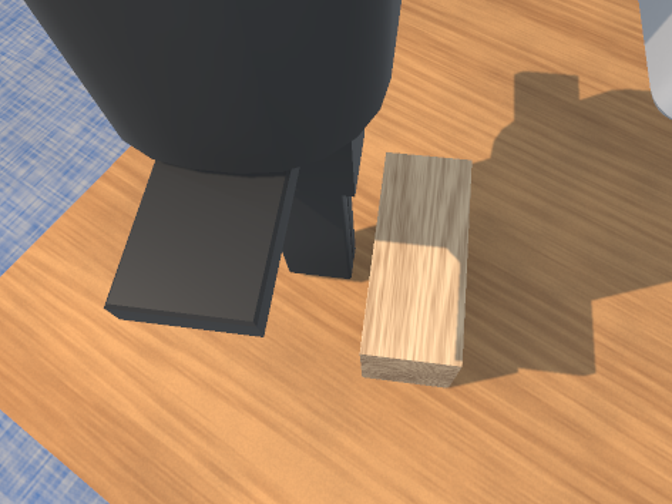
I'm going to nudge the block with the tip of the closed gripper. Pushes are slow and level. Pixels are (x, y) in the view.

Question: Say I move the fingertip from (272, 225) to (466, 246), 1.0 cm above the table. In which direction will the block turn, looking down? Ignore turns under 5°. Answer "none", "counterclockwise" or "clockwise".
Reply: clockwise
